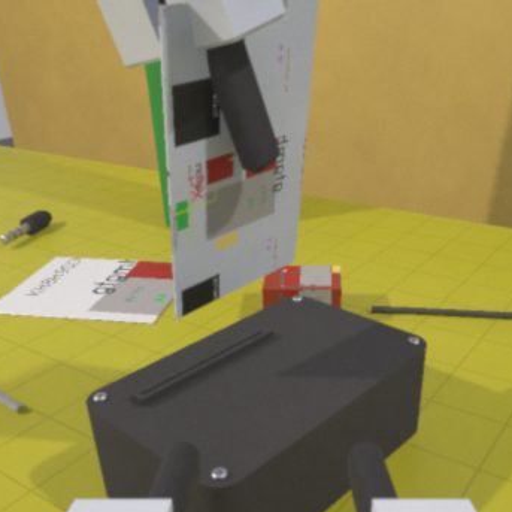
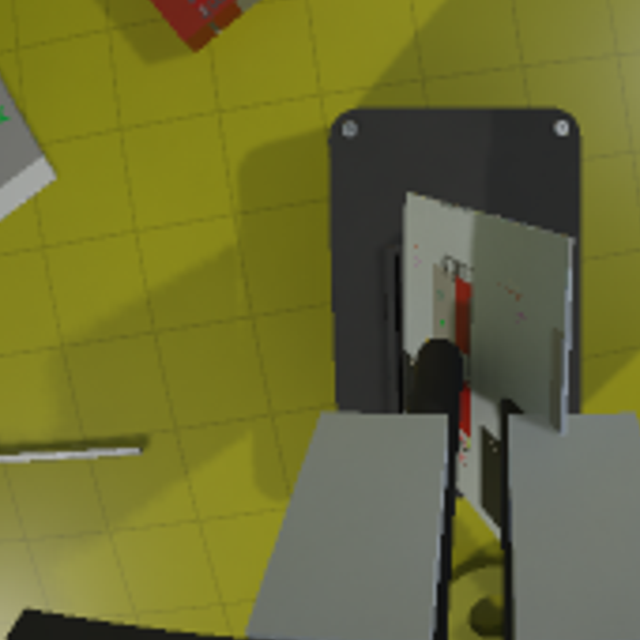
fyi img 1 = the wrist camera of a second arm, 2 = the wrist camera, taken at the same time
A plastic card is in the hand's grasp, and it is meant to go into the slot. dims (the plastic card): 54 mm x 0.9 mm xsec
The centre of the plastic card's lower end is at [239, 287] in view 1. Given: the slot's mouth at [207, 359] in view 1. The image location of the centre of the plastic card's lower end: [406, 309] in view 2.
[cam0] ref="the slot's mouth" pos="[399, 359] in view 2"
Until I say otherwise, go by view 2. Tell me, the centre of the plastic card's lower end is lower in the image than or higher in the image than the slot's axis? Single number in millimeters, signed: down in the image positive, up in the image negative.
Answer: -16.1
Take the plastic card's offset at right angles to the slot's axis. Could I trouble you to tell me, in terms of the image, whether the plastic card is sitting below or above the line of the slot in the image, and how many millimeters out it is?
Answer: Above, 16.1 mm
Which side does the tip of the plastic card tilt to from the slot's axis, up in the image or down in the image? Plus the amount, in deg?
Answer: up, 3°
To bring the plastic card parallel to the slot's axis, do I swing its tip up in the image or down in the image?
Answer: down
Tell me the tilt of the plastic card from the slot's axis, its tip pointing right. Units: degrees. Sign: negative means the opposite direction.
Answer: -10
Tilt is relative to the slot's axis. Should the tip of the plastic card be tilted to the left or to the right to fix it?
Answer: The tip should be tilted to the right.
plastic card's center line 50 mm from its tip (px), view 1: [243, 140]
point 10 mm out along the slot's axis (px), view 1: [204, 333]
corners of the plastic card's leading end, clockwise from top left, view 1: [178, 317], [290, 261], [292, 262], [180, 318]
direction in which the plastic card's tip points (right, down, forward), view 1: [-0.06, 0.77, 0.64]
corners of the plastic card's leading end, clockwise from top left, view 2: [405, 198], [409, 198], [408, 414], [405, 415]
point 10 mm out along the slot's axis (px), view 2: [402, 367]
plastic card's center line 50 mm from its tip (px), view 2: [477, 366]
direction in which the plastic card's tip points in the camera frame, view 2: [-0.34, -0.11, 0.93]
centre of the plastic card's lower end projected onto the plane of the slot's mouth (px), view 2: [400, 297]
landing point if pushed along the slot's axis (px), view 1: [243, 342]
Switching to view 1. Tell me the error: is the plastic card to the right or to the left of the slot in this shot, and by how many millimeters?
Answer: To the right, 12.7 millimeters
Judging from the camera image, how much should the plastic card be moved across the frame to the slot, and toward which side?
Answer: 12.7 mm toward the left
